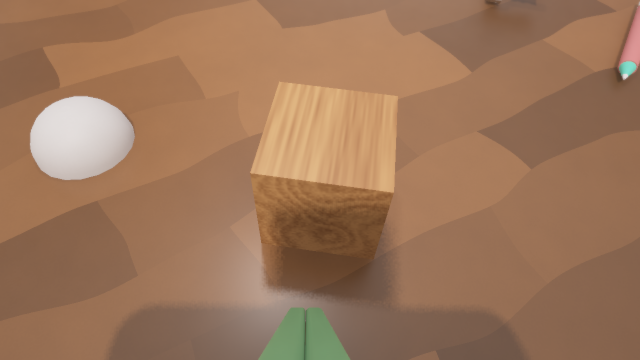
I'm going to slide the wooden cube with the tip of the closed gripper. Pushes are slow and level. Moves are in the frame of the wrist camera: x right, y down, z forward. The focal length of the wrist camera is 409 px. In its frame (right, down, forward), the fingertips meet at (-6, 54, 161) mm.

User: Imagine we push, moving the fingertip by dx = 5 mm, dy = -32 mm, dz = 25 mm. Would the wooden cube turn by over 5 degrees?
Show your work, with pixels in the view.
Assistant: The push goes from (305, 316) to (319, 229).
In the view, it goes mostly up.
The center of mass is at (327, 172). Projected to the push's height, it's at (325, 199).
The push's line passes through the center of mass.
Pushing up, through the center of mass, slides it with almost no turn.
Answer: No.
